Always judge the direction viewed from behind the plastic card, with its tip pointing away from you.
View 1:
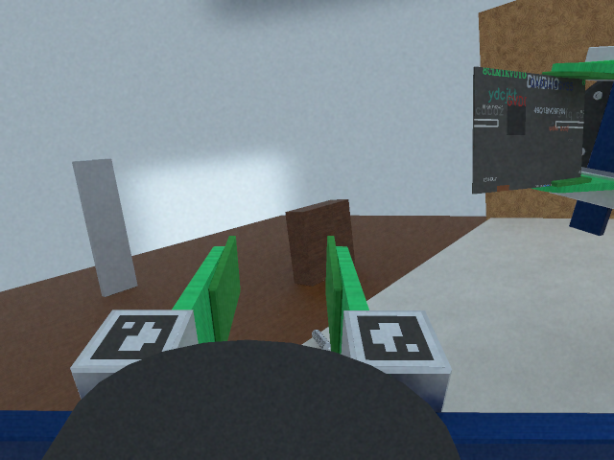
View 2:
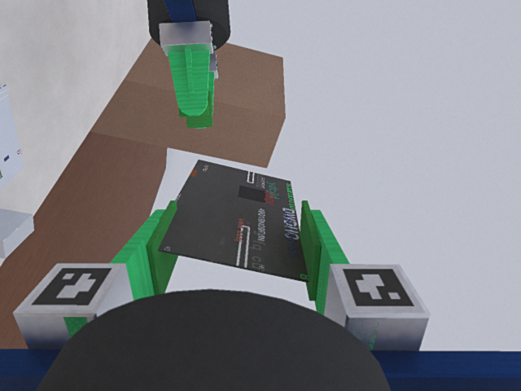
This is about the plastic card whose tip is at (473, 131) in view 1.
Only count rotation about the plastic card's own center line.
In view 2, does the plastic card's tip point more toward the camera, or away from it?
Away
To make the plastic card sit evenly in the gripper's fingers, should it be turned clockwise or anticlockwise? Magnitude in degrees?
Anticlockwise, 13.7°
